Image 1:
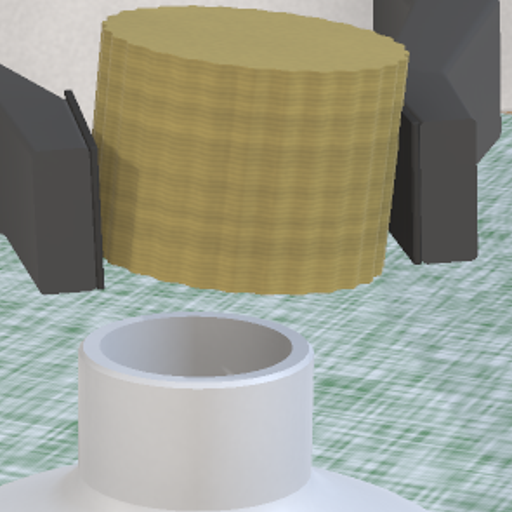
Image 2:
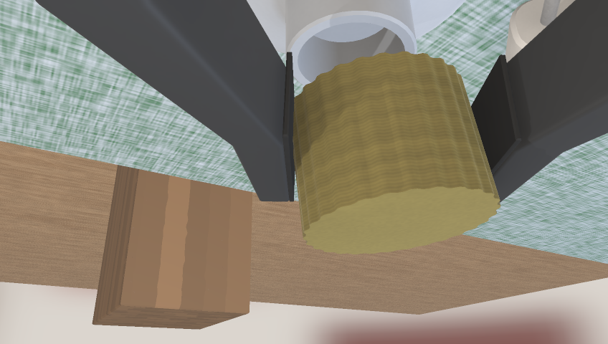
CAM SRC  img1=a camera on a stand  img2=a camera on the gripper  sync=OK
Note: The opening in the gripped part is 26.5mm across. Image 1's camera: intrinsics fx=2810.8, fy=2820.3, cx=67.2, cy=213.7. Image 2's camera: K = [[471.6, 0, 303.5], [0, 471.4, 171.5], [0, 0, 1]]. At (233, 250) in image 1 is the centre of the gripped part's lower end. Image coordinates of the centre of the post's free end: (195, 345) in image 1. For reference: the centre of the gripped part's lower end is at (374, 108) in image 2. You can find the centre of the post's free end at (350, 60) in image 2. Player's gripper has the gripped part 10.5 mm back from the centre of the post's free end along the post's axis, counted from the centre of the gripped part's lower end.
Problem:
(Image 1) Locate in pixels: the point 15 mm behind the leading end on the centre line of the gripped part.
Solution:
(247, 109)
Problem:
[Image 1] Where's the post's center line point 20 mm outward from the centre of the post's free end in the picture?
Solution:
(197, 160)
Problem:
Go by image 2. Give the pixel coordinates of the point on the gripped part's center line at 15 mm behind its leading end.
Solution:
(390, 183)
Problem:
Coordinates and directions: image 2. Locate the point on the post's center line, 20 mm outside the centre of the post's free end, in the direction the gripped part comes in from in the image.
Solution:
(358, 154)
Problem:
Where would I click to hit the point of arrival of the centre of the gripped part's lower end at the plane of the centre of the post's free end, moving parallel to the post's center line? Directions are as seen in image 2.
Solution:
(370, 62)
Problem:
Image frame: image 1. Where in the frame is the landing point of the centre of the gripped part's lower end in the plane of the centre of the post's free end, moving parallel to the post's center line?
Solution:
(231, 346)
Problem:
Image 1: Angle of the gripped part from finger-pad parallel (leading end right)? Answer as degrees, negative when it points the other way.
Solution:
-8
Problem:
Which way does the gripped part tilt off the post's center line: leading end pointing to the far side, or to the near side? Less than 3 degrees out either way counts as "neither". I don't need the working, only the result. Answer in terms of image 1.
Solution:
neither
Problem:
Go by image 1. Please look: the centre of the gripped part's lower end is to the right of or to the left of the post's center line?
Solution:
right
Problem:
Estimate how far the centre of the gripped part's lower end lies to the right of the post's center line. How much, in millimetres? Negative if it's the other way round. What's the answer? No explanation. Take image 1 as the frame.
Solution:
3.8
